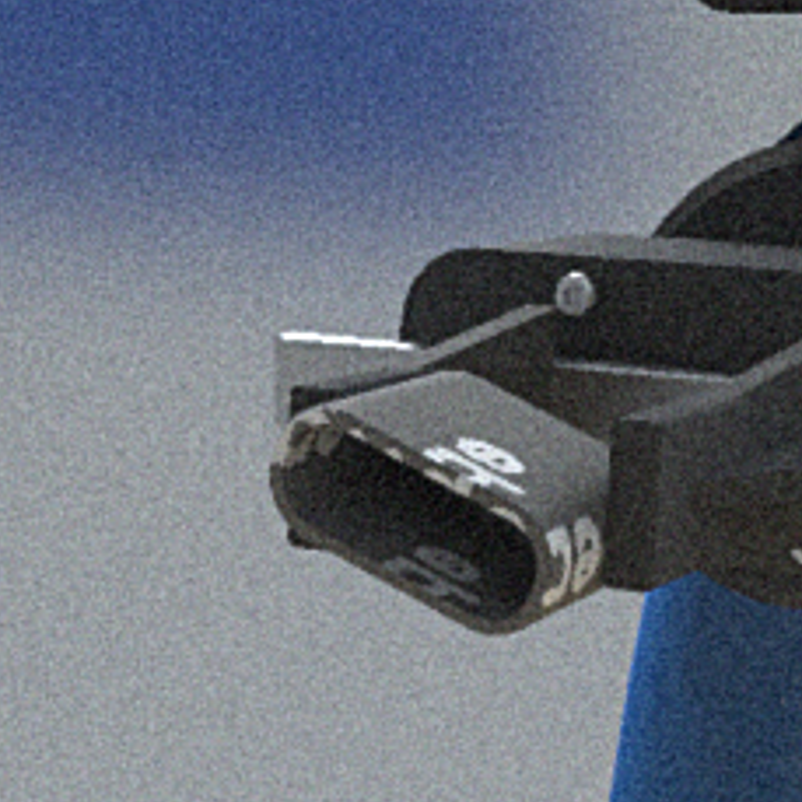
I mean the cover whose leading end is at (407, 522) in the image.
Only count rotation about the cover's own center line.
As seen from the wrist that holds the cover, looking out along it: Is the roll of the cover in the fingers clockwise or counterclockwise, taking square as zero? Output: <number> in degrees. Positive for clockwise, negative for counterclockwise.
-21

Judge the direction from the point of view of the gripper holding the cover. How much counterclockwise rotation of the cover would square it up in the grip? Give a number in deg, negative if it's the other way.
-21
